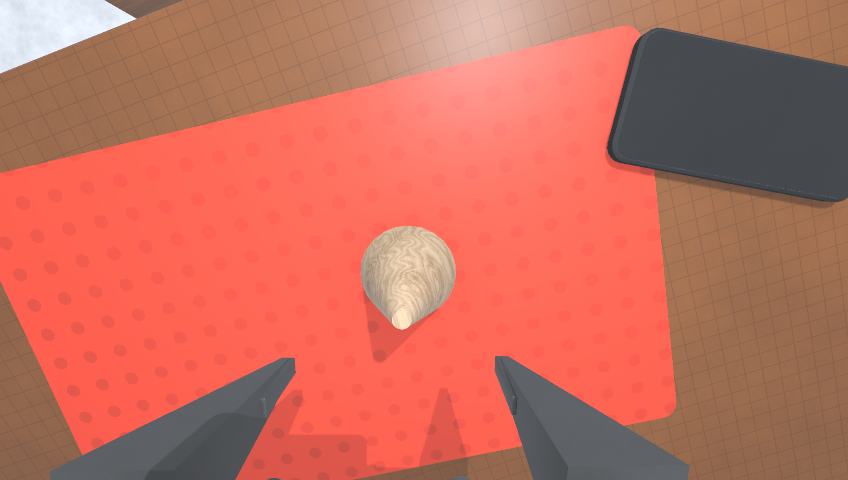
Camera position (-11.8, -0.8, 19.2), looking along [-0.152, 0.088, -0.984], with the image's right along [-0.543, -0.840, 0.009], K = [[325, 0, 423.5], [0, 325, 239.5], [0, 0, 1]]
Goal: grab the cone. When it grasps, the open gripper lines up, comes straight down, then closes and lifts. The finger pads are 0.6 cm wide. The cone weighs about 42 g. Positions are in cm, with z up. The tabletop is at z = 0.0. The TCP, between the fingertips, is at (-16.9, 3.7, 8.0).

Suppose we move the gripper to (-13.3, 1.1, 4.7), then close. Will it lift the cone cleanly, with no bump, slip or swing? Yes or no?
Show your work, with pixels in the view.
Open fingertips: (321, 234) and (487, 234)
Their height above the table: 4.7 cm
Way in: clear.
Between the pads: nothing. They close 1.7 cm to the side of it.
Answer: No

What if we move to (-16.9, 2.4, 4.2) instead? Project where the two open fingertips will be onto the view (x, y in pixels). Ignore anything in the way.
(346, 308) and (500, 307)

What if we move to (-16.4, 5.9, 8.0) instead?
(242, 383) and (439, 381)

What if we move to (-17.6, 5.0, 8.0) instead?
(280, 396) and (475, 394)

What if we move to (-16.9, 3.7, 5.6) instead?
(315, 335) and (482, 334)

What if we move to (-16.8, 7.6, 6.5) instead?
(233, 389) and (407, 388)

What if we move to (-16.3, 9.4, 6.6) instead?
(192, 403) and (366, 401)

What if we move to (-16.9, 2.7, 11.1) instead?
(281, 409) and (549, 406)
